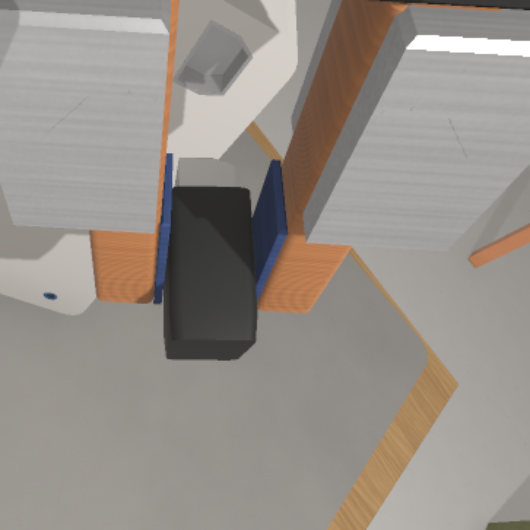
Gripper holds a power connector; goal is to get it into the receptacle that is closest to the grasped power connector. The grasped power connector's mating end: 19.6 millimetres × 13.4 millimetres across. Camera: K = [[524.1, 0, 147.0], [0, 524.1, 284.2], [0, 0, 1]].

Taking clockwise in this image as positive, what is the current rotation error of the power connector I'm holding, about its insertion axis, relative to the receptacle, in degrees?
-24°
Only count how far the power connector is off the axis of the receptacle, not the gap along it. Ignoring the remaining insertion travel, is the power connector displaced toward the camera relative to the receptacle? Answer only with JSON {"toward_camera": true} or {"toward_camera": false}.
{"toward_camera": false}
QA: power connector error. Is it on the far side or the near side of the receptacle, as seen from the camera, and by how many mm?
Far side, 1 mm
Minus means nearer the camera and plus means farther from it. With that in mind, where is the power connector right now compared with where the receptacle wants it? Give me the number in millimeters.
+1 mm
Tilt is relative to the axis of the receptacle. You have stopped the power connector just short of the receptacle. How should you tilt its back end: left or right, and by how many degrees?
Left, 6°
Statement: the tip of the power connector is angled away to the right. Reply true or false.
false
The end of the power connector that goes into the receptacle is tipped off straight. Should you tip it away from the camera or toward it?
away
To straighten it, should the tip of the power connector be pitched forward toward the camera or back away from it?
The tip should be pitched back away from the camera.
